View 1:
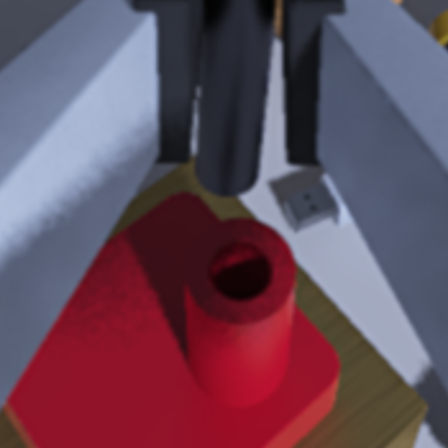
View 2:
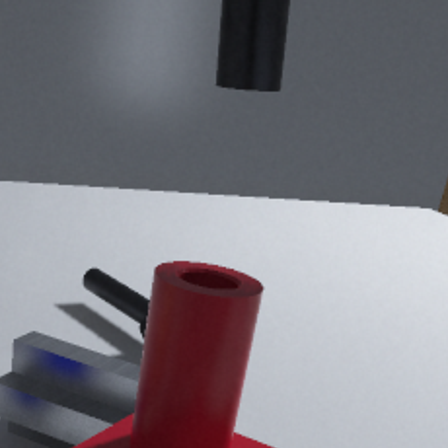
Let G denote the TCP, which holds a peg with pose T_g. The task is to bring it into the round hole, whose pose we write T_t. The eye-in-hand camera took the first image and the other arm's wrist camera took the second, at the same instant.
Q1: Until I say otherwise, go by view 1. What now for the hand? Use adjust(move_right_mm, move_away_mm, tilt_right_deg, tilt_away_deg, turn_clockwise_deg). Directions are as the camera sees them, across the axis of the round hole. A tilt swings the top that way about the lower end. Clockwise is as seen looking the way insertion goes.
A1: adjust(2.6, -0.1, -2, -5, 0)
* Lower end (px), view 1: (227,169)
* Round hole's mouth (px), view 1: (240,268)
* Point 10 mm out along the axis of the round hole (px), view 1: (241,241)
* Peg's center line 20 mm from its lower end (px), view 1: (233,88)
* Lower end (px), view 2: (248,87)
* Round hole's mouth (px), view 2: (209,278)
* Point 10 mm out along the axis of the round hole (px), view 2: (218,225)
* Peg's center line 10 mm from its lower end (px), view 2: (254,19)
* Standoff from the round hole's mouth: 33 mm
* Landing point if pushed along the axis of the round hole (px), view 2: (213,282)
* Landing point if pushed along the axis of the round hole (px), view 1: (226,267)
